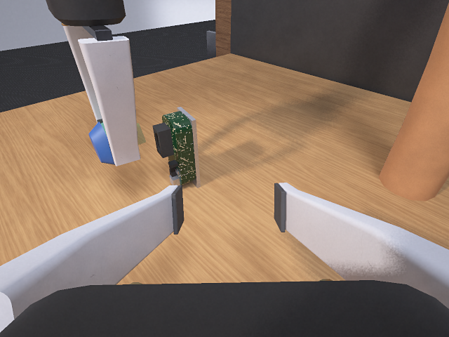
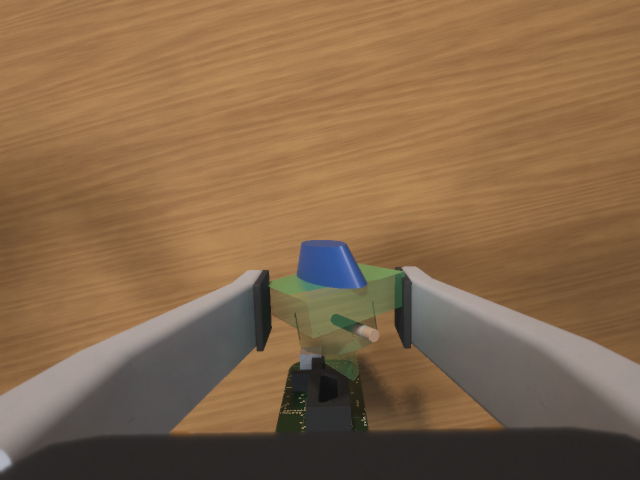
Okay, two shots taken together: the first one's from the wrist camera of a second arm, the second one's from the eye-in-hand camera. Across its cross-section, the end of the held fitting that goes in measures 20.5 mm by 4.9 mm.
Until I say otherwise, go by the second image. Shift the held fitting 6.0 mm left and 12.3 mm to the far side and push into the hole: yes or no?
No. Tilt the held fitting's tail end 8.0° right, pivoting on its leading end. Roll it 29.2° clockwise, as seen from its tail end. Then make that move, and push it straight in.
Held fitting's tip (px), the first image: [141, 132]
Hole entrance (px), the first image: [157, 142]
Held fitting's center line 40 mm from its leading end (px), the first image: [102, 145]
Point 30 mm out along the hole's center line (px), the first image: [129, 150]
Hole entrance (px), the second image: [328, 386]
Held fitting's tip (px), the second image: [343, 369]
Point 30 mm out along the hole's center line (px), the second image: [326, 312]
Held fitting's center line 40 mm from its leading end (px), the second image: [325, 262]
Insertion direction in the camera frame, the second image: [0.02, 0.99, 0.14]
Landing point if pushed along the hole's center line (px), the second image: [344, 401]
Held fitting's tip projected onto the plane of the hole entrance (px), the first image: [153, 129]
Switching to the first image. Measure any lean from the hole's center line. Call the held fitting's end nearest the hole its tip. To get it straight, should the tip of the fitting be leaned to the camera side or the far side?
Lean it 7.4° to the camera side.
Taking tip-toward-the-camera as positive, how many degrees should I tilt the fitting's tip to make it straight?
7.4 degrees
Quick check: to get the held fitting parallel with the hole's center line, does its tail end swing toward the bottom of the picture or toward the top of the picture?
Up
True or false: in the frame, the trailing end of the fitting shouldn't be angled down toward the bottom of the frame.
True
